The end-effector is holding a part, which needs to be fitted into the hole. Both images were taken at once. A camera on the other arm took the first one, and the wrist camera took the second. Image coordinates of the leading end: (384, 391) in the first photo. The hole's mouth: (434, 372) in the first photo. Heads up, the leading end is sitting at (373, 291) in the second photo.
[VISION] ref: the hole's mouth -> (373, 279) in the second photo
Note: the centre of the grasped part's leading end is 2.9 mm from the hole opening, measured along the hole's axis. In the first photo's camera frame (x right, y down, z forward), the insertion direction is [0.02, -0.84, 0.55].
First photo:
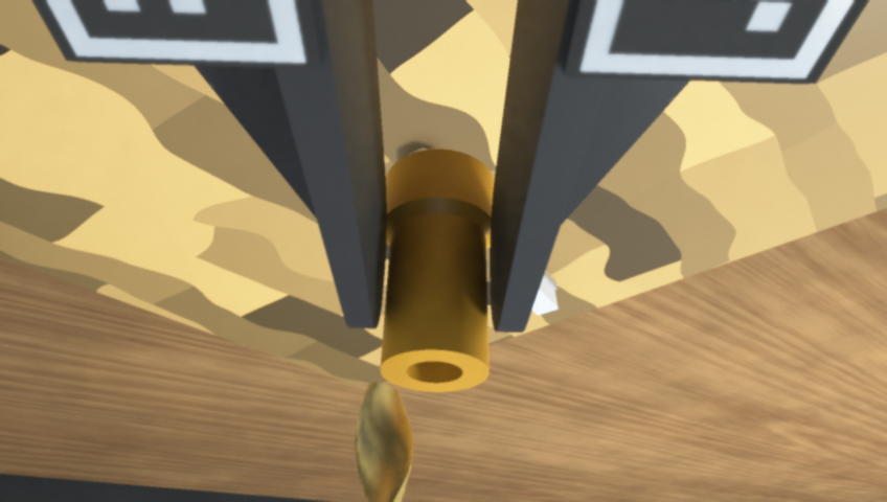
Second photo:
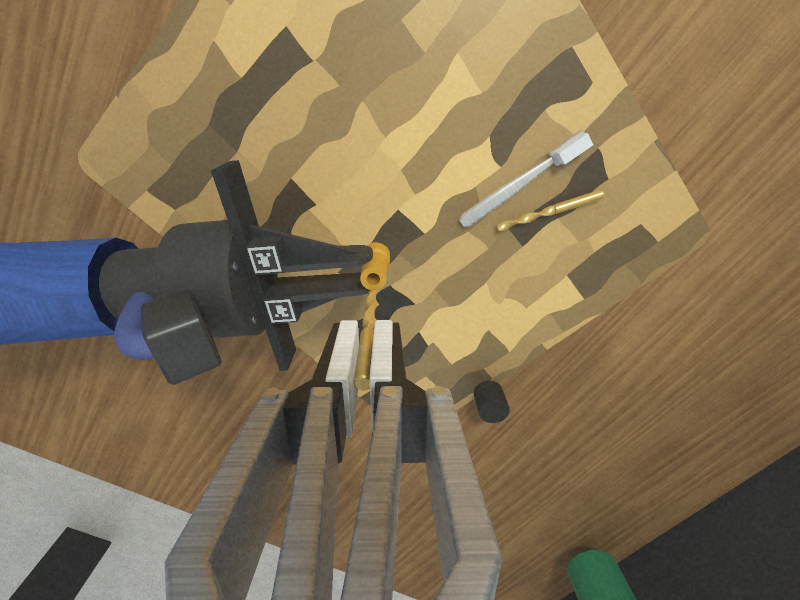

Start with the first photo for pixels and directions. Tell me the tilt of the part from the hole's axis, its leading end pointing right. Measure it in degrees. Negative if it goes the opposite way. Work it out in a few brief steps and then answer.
Leading end at (384, 391)
10 mm back along its center line: (384, 471)
If it were straight, that would be at (378, 471)
The difference has a component of 6.1 px right
At about 8.38 px/mm, that's 6.1 / 8.38 = 0.7 mm
Its tail end leans asin(0.7 / 10) = 4° that way, so its leading end points left
Answer: -4
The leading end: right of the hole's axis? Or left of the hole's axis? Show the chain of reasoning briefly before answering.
Leading end at (384, 391), hole at (434, 372)
Gap along the axis ≈ 2.9 mm
Pushed straight in, it lands at (386, 369)
Its miss has a component of 48.7 px left
Scale that way ≈ 7.63 px/mm
Offset = 48.7 / 7.63 = 6.4 mm
Answer: left
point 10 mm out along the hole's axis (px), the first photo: (432, 449)
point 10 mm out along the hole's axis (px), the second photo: (372, 287)
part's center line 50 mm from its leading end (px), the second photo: (367, 341)
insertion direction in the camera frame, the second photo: [0.00, -0.52, 0.86]
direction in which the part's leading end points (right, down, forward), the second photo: [-0.01, -0.45, 0.89]
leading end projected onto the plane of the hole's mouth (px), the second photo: (373, 289)
